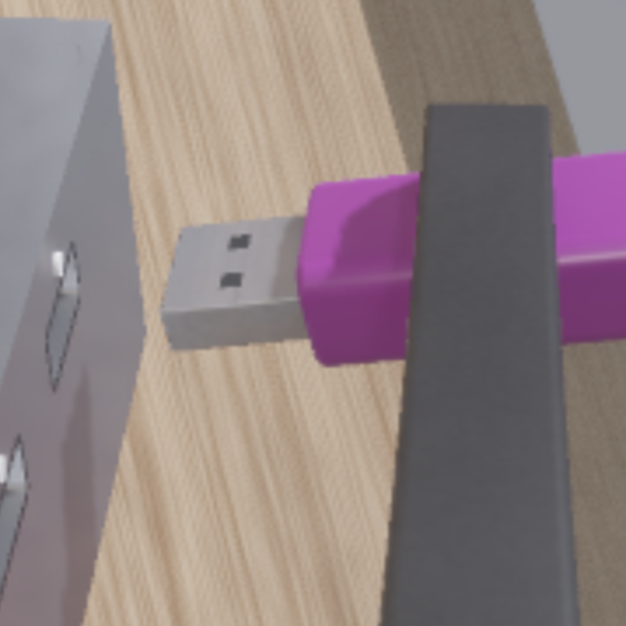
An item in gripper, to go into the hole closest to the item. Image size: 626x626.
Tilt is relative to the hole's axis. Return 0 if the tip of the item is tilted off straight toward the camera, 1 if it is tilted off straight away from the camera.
1
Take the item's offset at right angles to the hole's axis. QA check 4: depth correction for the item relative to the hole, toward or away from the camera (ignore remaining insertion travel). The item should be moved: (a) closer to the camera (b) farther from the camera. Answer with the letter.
a
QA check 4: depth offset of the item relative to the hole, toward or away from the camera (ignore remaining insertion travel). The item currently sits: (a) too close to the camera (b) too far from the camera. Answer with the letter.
b
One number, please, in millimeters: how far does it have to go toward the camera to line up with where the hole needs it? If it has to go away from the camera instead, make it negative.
+2.7 mm
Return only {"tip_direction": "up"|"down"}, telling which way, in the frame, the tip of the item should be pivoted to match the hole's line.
{"tip_direction": "up"}
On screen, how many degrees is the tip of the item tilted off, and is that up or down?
6°, down
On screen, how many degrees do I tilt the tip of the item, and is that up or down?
6°, up
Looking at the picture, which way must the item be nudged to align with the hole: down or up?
Down
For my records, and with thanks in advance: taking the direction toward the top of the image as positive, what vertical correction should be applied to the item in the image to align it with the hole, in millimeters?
-2.4 mm
